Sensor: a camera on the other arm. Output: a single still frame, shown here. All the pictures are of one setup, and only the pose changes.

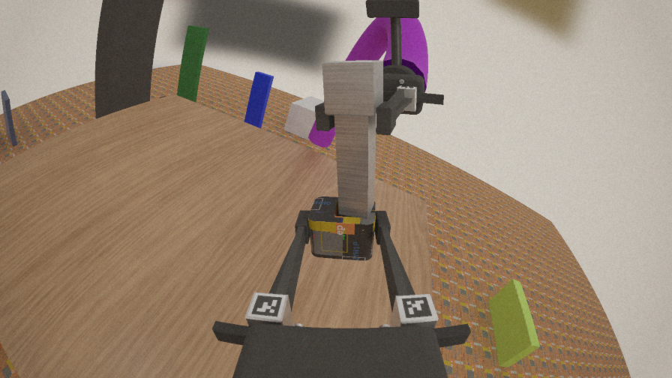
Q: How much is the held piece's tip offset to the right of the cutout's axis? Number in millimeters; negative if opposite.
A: +5.2

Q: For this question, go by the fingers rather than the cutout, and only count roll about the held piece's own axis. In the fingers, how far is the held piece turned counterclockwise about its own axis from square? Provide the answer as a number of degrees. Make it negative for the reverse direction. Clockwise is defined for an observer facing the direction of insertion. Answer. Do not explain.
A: 0

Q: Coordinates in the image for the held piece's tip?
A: (357, 208)

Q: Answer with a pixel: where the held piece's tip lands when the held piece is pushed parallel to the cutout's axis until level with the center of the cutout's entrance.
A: (357, 209)

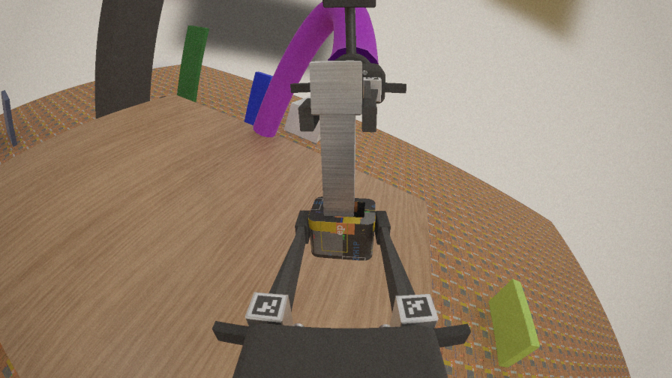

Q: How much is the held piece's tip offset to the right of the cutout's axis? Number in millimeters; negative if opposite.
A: -7.7

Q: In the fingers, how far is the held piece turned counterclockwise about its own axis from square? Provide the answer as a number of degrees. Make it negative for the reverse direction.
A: 0

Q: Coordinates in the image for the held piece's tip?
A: (339, 208)

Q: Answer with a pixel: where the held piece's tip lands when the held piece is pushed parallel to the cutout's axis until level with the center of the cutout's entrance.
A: (339, 209)

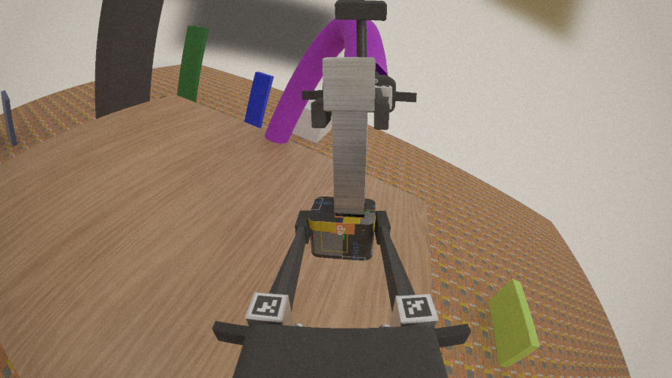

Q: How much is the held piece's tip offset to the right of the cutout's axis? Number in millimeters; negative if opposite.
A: 0.0

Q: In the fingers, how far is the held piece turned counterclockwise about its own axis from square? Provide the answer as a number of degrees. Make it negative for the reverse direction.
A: 0

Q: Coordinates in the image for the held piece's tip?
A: (350, 206)

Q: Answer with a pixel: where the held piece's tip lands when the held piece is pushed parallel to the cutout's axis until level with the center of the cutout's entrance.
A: (350, 208)

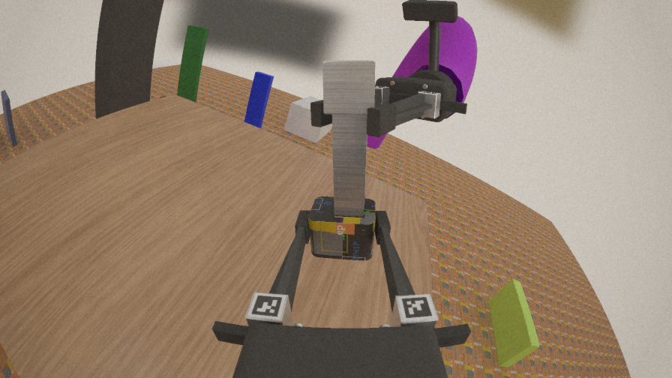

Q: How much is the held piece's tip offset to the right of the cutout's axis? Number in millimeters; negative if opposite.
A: 0.0

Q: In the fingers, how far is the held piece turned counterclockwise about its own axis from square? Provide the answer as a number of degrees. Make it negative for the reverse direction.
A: +28

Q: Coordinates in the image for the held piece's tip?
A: (350, 208)

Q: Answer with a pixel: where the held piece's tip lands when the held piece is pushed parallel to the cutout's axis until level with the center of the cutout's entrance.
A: (350, 208)

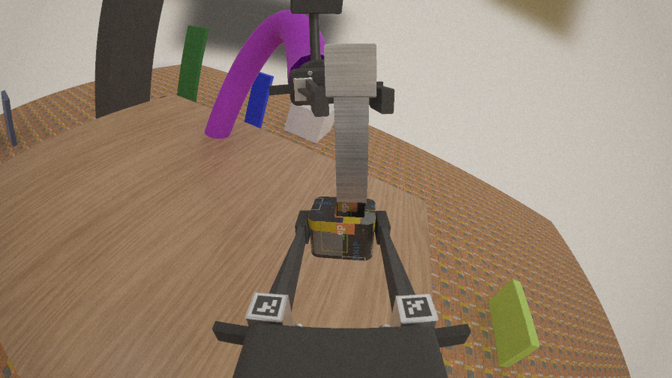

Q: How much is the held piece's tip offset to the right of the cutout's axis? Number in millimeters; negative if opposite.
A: +1.3

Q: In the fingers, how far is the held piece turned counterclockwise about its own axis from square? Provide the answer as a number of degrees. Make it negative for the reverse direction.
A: -16

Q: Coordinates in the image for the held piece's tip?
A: (352, 195)

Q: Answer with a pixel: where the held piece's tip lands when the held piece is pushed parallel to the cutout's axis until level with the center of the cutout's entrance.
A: (352, 207)

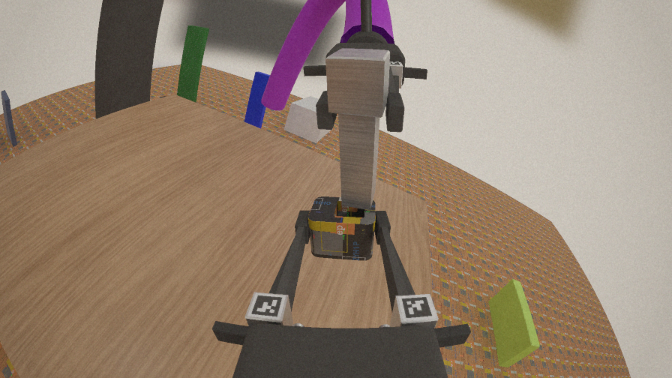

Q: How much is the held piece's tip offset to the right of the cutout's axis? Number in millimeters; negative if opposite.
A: +6.3

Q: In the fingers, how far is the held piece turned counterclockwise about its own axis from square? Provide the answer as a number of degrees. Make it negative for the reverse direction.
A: -9

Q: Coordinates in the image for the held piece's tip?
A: (358, 198)

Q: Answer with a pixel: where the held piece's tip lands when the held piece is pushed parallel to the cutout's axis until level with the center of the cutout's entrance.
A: (358, 206)

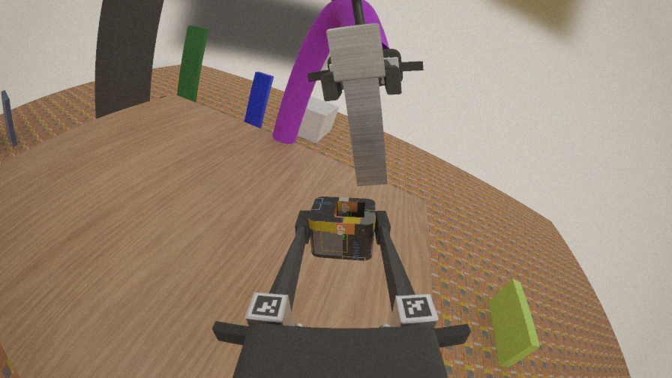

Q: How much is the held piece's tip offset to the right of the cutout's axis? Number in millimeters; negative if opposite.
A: +15.5

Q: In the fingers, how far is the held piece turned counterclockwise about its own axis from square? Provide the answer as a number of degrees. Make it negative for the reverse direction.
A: 0

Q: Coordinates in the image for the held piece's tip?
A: (372, 178)

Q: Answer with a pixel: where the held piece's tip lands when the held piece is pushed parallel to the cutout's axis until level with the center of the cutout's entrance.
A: (370, 204)

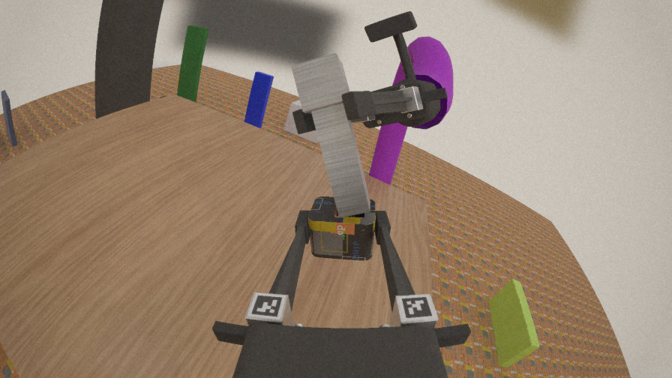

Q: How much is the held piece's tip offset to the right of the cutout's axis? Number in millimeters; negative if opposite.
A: +3.9

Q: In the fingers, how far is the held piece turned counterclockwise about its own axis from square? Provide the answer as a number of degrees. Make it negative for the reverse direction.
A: +27

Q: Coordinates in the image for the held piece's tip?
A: (355, 209)

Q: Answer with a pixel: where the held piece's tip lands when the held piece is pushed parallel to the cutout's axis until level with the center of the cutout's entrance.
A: (355, 215)
